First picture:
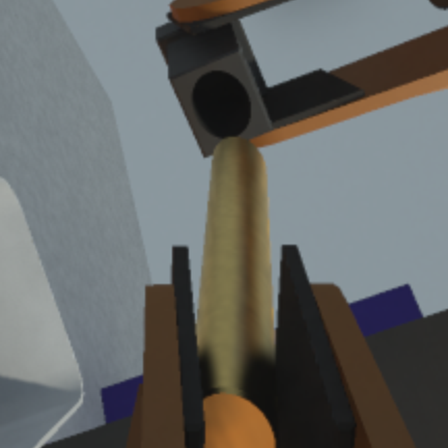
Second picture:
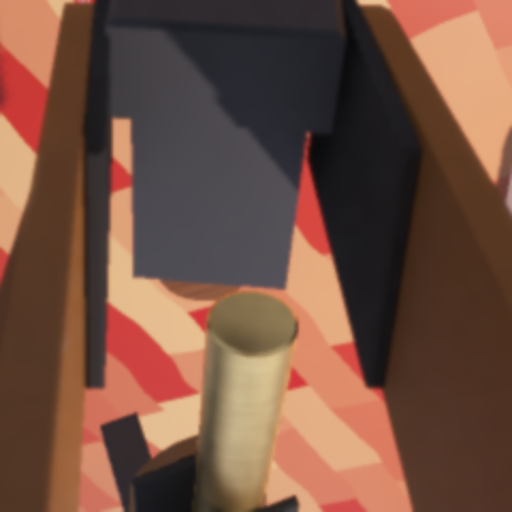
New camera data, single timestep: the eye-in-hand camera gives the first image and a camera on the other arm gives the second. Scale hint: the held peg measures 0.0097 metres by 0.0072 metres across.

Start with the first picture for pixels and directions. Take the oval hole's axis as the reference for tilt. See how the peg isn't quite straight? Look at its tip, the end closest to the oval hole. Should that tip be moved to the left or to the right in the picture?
Left

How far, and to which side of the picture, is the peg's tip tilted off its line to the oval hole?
5° to the right

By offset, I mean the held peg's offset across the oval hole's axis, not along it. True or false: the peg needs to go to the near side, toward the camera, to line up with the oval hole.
True

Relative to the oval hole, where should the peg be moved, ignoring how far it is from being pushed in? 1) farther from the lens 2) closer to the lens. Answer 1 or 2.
2

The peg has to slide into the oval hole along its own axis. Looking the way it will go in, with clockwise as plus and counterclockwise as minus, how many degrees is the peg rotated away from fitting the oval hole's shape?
+3°

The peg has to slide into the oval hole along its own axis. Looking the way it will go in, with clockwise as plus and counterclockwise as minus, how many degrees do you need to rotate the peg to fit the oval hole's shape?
-3°

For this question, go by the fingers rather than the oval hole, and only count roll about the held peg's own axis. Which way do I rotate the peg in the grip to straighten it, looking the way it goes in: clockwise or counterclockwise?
clockwise

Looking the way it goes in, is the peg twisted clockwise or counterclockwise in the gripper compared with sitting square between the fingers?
It's twisted counterclockwise in the gripper.
